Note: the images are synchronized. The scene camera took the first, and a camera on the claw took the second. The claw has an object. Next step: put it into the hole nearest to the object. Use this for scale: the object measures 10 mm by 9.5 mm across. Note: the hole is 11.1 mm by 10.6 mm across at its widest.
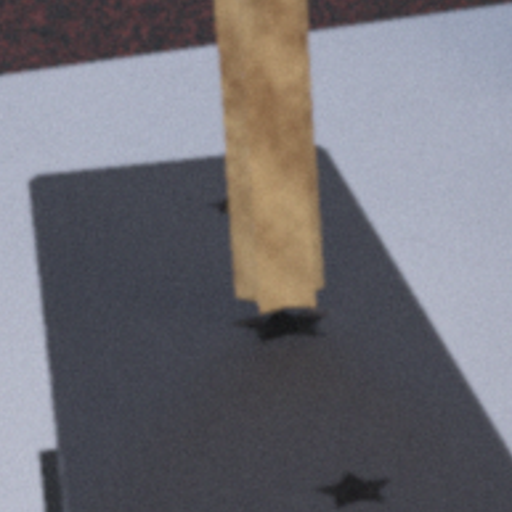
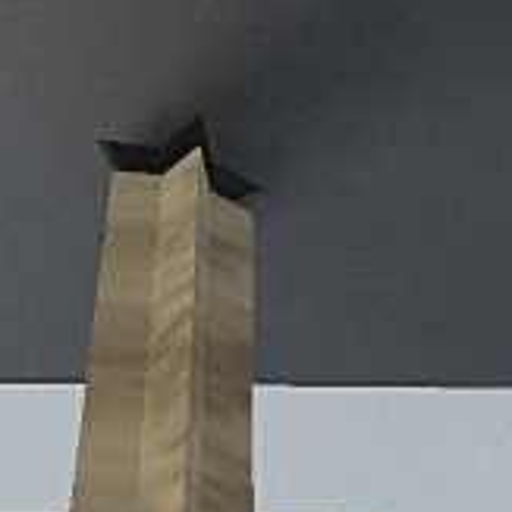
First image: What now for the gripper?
It's lined up and straight, so slide it straight in.
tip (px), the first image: [282, 298]
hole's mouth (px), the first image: [283, 322]
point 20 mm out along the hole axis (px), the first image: [272, 155]
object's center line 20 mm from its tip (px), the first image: [271, 130]
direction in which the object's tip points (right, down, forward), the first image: [0.06, 0.94, 0.33]
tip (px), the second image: [175, 210]
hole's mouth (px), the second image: [175, 192]
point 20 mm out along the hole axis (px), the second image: [169, 333]
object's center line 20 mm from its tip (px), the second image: [166, 357]
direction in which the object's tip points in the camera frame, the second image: [0.03, -0.59, 0.81]
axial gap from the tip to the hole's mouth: 3 mm
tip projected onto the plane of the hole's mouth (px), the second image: [176, 192]
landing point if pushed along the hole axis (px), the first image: [283, 322]
